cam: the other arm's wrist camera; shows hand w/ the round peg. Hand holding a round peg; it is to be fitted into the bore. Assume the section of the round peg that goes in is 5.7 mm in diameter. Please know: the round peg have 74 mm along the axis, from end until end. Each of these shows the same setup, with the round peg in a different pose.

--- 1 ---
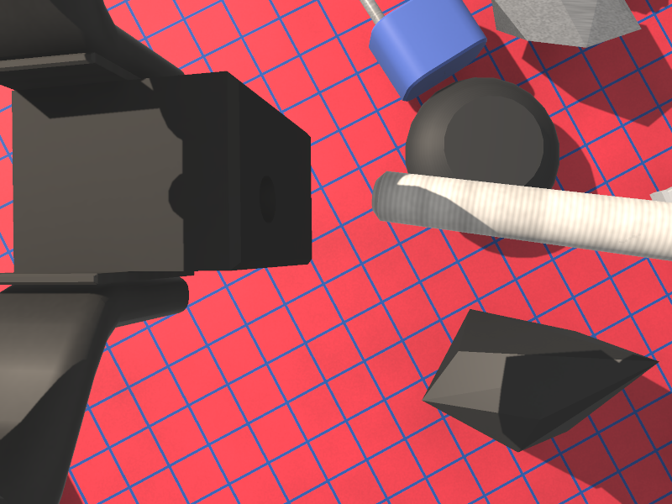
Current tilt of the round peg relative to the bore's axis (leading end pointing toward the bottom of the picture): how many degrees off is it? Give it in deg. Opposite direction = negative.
-9

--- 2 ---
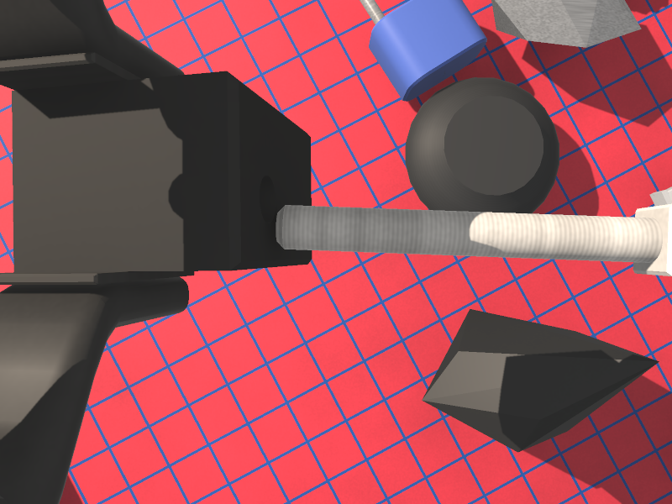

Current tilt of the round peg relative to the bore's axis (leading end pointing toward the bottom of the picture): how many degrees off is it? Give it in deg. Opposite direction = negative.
-4

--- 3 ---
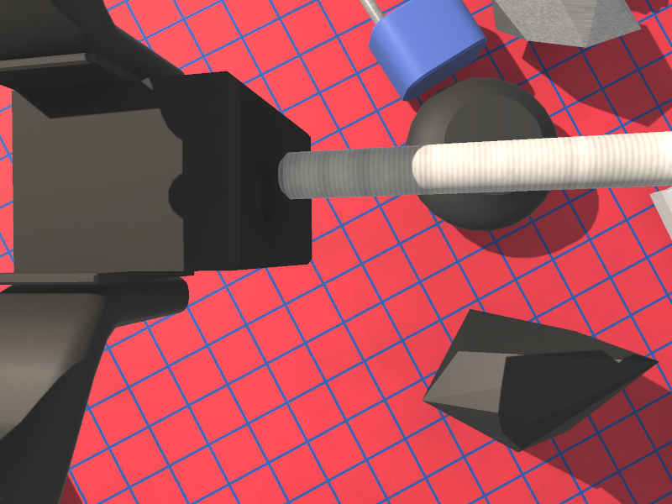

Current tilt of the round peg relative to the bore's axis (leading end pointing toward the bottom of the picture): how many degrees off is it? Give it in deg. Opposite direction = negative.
0

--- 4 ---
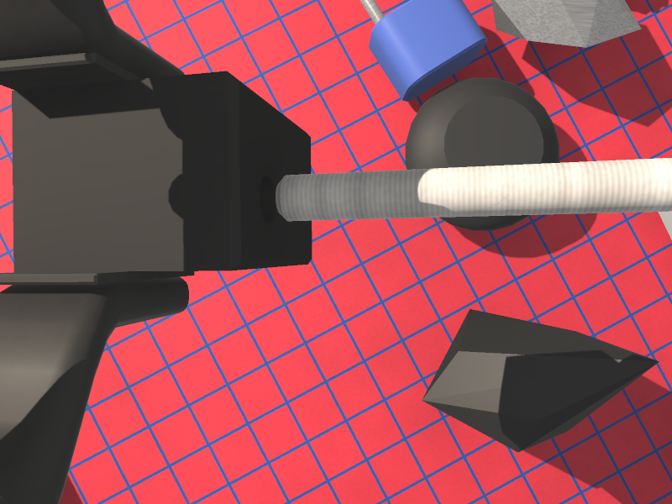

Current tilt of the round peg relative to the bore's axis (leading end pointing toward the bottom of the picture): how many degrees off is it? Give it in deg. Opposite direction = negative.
0

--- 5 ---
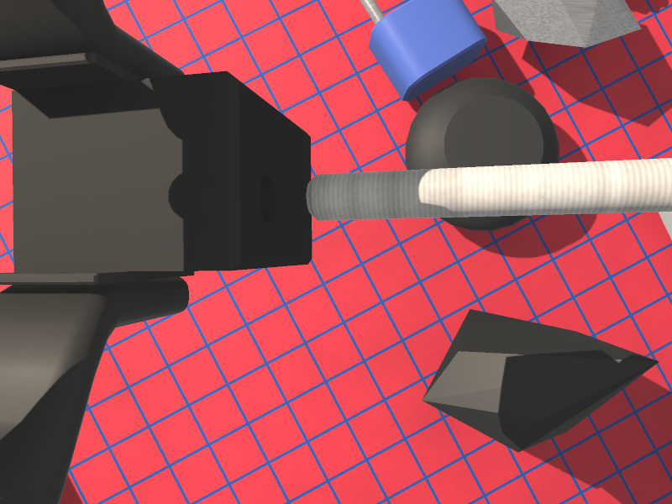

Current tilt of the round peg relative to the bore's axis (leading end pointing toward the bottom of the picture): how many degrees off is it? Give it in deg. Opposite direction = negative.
0

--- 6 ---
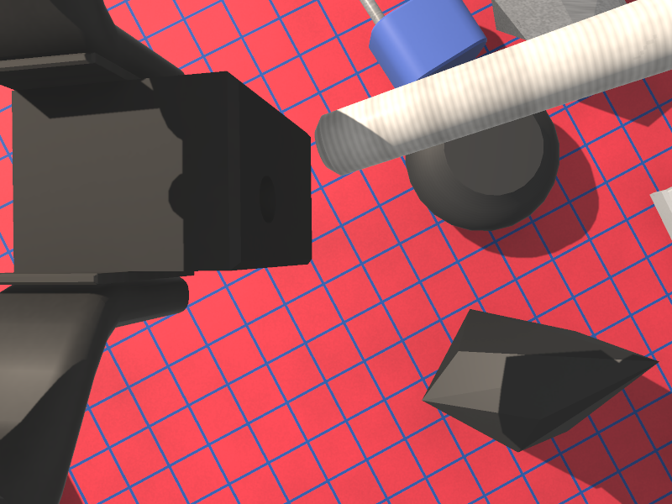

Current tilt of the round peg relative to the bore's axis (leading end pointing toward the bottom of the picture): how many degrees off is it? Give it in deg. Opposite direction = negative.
15
